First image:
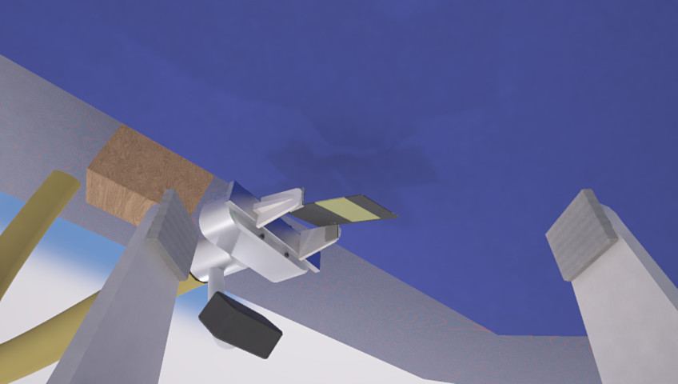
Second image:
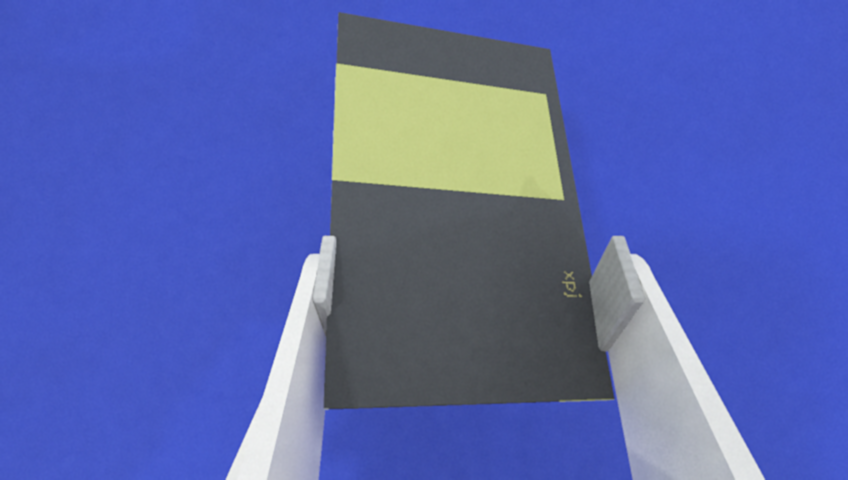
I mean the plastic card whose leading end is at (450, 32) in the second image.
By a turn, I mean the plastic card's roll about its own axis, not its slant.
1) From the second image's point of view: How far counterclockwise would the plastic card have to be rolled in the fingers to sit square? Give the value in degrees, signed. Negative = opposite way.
+14
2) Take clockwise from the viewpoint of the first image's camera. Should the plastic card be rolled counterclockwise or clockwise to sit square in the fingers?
Clockwise
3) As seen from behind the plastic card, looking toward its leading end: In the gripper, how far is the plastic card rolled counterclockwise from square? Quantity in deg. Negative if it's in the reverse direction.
-14
